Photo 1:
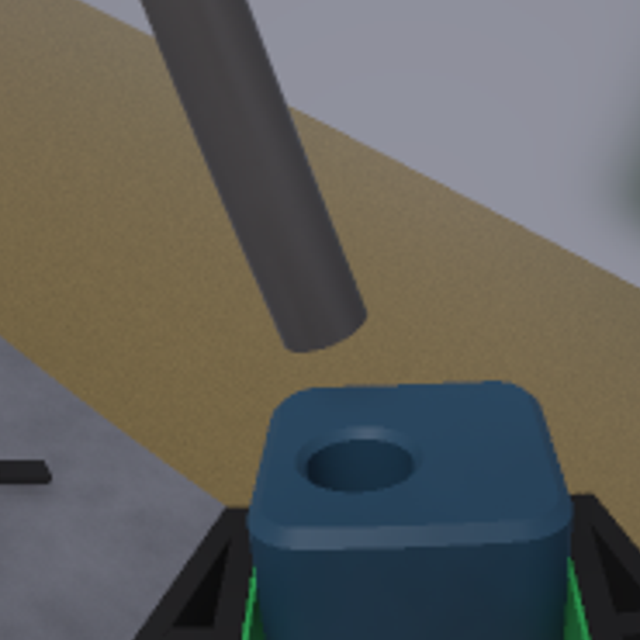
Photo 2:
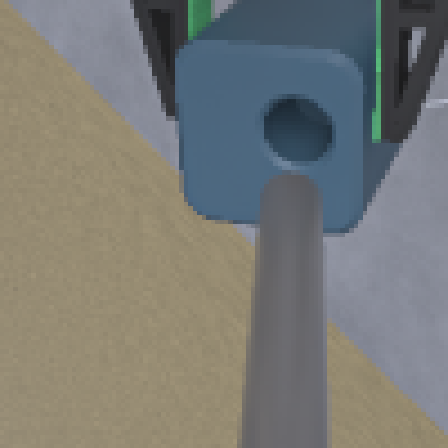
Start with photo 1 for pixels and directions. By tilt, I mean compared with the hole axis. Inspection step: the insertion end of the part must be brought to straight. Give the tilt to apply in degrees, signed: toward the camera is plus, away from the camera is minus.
3°
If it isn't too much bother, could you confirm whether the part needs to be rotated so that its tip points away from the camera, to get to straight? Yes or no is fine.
No
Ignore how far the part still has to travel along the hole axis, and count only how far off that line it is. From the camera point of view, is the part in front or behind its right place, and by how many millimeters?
Behind, 6 mm
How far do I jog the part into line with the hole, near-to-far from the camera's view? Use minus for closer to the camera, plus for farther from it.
-6 mm
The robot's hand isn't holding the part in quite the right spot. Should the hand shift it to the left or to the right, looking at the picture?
It should shift it to the right.
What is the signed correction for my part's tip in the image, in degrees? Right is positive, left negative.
-17°
